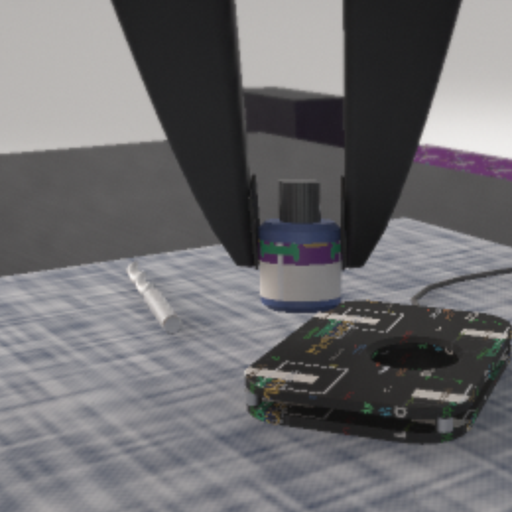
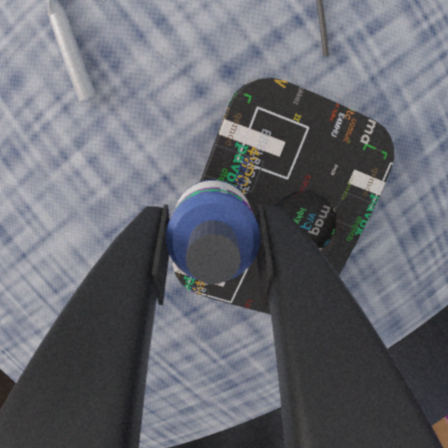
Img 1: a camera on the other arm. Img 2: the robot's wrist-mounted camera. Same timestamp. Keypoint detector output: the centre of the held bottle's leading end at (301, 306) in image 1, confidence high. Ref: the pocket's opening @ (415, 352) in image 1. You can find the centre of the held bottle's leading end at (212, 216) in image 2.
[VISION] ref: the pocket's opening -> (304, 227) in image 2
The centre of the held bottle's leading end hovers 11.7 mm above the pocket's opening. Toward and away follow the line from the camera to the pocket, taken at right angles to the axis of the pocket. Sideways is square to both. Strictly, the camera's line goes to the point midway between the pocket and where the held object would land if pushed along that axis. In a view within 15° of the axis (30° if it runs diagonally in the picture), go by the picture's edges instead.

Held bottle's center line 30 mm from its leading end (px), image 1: (299, 210)
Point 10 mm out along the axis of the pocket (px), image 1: (415, 322)
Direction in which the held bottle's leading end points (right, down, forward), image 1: [-0.03, 0.95, 0.31]
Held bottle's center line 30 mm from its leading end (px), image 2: (213, 247)
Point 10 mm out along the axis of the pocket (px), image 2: (311, 238)
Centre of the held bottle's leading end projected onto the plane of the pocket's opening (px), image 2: (212, 204)
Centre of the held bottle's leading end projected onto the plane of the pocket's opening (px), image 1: (302, 341)
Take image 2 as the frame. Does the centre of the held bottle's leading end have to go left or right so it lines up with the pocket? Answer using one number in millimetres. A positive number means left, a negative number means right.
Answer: -30.1
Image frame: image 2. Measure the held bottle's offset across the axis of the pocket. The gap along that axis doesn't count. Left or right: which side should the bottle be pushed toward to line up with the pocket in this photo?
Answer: right
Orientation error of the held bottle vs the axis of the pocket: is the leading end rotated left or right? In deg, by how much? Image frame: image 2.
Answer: Left, 2°
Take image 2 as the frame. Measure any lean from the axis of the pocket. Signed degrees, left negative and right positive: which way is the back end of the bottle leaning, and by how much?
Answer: +2°
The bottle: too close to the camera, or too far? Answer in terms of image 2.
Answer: Too close
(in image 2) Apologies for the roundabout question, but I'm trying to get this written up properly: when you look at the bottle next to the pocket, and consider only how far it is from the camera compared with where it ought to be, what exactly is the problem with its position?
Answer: It's too close to the camera
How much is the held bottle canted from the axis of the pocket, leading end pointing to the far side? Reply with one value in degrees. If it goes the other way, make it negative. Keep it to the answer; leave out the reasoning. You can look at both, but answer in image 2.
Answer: 6
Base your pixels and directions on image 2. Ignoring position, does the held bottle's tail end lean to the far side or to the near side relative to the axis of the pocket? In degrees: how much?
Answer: Near side, 6°
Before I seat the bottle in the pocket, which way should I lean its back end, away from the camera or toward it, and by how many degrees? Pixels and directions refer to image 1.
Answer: Toward the camera, by 7 degrees.
